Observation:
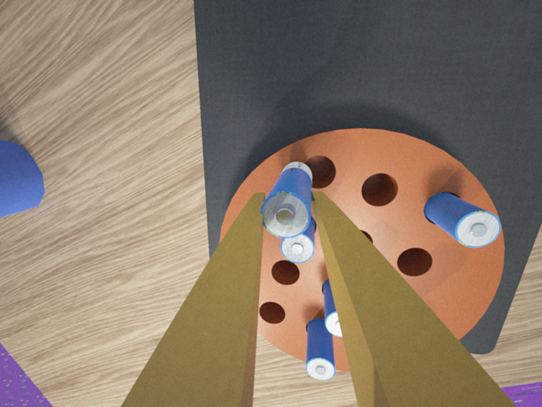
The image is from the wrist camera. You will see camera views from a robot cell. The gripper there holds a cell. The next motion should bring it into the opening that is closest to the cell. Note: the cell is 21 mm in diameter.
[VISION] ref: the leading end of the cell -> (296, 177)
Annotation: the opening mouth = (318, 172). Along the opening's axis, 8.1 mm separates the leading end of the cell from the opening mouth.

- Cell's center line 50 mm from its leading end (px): (289, 200)
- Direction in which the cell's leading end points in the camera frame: [0.17, -0.33, 0.93]
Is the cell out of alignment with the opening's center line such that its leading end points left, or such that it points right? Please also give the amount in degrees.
Left, 1°
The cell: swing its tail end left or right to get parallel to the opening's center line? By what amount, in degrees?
Left, 1°
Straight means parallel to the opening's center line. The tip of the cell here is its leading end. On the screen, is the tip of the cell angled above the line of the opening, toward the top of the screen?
Yes
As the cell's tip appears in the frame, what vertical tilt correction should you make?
Tip tilted down
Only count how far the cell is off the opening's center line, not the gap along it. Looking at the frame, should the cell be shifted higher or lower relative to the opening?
Higher
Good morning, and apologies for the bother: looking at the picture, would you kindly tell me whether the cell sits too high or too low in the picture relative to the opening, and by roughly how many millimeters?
Too low, by 2.3 mm
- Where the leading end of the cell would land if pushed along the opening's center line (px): (297, 175)
